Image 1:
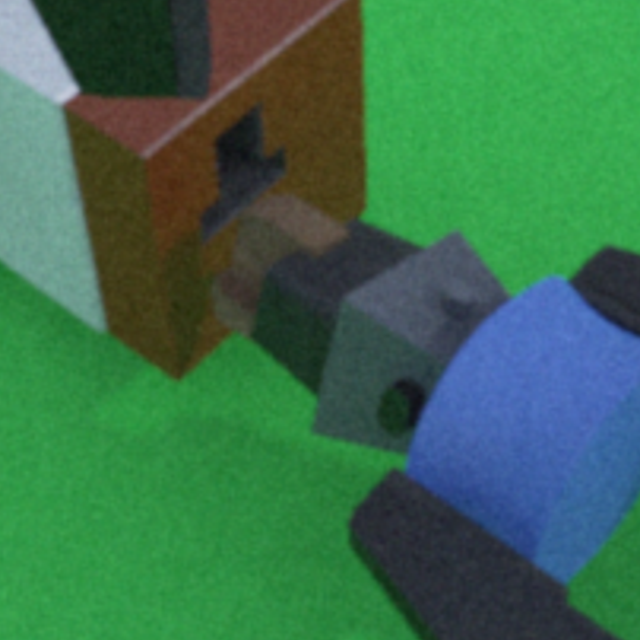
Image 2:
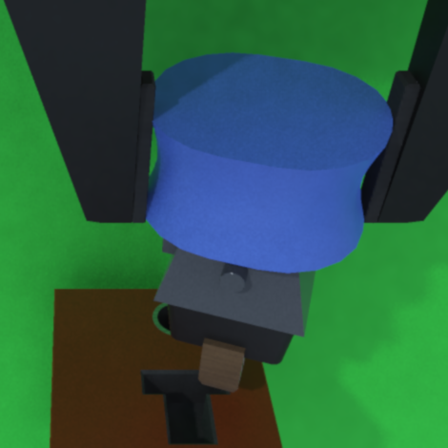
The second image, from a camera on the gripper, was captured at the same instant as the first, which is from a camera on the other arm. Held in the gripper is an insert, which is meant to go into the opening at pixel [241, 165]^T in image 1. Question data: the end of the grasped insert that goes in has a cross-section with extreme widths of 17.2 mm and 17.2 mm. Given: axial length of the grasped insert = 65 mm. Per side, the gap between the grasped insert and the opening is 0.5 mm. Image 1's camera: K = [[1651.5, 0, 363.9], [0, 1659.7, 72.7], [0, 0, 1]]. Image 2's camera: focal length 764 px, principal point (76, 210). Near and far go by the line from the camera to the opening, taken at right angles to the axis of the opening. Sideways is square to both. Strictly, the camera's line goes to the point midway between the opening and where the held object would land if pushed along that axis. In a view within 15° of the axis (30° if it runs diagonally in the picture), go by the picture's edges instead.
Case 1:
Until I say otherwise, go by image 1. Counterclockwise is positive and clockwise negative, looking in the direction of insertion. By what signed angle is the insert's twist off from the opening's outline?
-20°
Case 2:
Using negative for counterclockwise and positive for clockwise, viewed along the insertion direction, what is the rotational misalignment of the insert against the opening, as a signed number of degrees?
+20°
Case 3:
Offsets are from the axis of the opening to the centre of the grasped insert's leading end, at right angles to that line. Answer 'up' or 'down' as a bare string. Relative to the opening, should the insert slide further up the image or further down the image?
up
